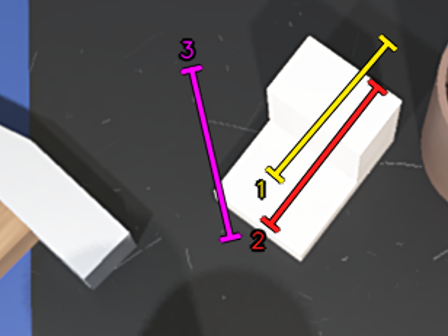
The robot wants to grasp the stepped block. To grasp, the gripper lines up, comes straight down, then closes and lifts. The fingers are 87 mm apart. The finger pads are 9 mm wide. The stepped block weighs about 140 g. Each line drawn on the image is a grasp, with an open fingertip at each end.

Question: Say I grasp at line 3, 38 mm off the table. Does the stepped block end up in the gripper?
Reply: No
